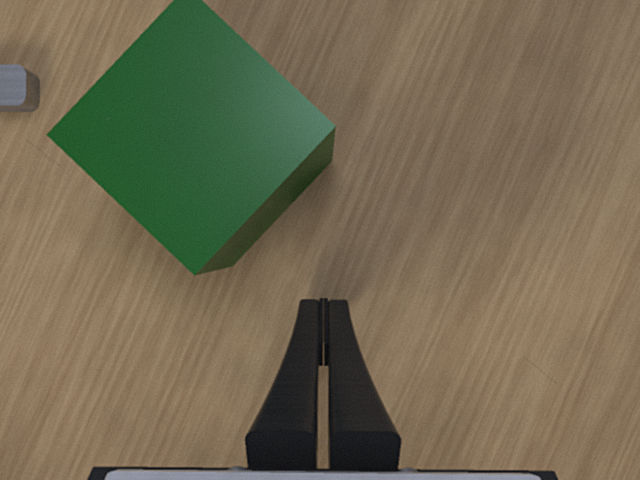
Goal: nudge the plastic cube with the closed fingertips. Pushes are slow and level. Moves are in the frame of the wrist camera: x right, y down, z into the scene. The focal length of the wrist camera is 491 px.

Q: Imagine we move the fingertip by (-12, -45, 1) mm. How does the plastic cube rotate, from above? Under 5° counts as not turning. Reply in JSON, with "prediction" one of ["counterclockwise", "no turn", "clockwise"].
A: {"prediction": "counterclockwise"}

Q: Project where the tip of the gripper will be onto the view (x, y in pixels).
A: (288, 177)

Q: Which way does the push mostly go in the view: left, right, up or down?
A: up

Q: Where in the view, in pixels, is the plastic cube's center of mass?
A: (213, 150)

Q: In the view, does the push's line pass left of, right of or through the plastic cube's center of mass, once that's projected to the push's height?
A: Right of it

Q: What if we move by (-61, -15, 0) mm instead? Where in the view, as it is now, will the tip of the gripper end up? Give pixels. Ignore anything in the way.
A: (145, 263)
